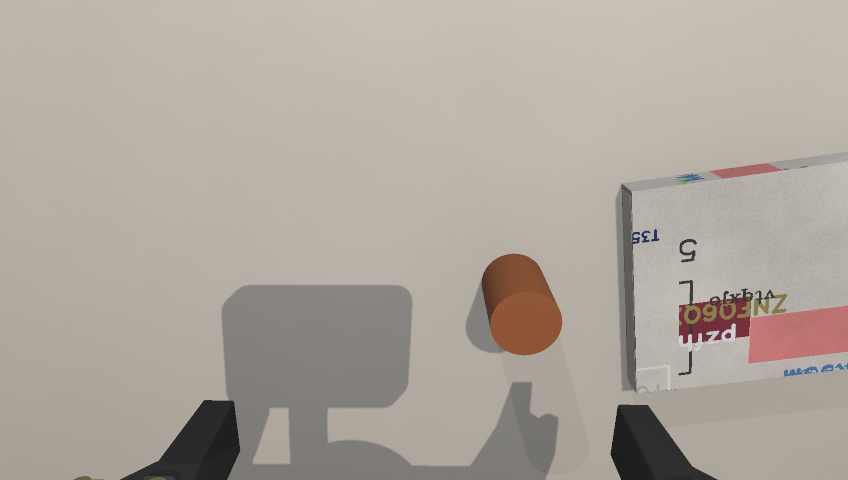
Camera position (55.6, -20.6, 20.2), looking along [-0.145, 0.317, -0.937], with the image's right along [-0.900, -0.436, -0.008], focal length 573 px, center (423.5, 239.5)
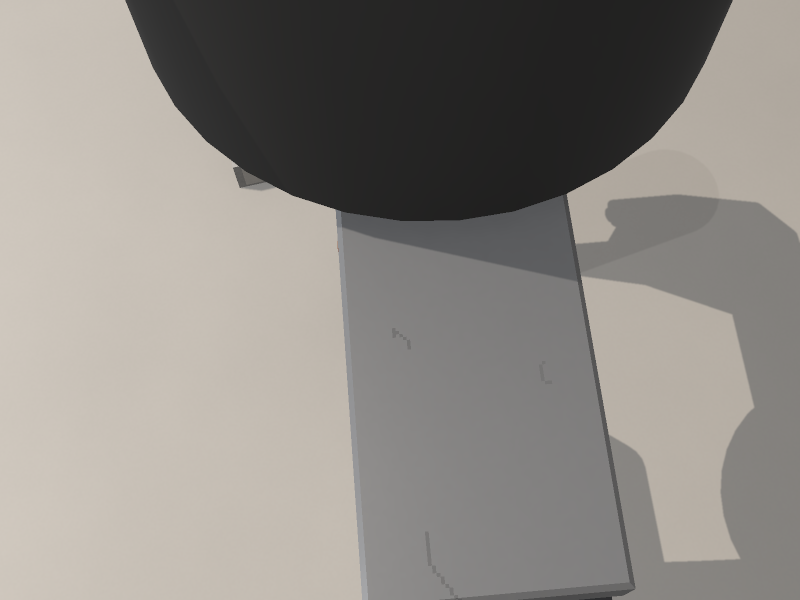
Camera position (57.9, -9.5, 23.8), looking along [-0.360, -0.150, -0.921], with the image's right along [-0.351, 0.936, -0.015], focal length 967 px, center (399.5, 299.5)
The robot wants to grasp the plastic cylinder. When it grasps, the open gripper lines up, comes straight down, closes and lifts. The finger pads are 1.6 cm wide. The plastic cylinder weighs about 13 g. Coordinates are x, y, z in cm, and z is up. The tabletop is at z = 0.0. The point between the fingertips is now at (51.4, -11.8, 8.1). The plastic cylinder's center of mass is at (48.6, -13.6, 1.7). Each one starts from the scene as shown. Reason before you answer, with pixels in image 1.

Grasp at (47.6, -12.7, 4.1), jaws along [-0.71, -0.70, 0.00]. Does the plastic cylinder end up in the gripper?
Open fingertips: (402, 410) and (690, 329)
Their height above the table: 4.1 cm
Way in: clear.
Between the pads: nothing. They close 0.8 cm short of it.
Answer: No.

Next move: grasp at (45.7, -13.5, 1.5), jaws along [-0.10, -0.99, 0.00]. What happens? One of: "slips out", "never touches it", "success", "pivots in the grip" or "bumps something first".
Open fingertips: (509, 425) and (670, 228)
Their height above the table: 1.5 cm
Way in: clear.
Between the pads: nothing. They close 0.9 cm to the side of it.
Answer: never touches it
